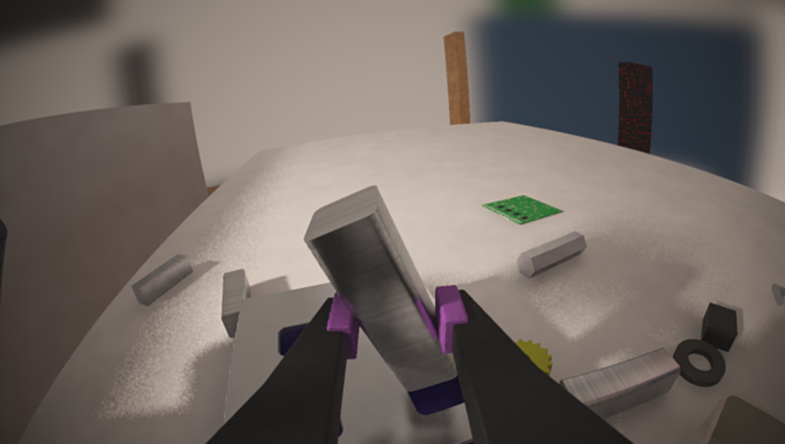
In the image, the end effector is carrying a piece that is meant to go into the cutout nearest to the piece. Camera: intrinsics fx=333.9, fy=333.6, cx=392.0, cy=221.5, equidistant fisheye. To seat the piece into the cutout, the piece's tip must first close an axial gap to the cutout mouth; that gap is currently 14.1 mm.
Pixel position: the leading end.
[428, 363]

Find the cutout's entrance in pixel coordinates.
[437, 386]

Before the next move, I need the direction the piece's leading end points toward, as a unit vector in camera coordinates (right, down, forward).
[0.39, 0.82, 0.42]

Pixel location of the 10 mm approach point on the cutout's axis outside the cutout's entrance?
[437, 369]

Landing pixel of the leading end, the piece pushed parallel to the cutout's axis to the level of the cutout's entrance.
[429, 388]

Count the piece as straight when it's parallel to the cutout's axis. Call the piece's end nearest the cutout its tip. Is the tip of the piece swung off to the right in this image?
Yes.

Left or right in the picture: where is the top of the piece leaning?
Left

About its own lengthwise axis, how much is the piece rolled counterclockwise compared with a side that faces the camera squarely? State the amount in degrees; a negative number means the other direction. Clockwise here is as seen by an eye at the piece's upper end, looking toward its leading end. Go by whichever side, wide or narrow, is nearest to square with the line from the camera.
-16

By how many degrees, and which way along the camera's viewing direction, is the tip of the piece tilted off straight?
6° away from the camera

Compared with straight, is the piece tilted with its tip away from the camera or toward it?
It's tilted with its tip away from the camera.

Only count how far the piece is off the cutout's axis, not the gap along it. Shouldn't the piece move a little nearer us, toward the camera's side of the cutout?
No

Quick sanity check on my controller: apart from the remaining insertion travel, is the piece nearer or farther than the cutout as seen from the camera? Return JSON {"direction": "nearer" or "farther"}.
{"direction": "nearer"}

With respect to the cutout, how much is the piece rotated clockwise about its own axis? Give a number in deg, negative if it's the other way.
+15
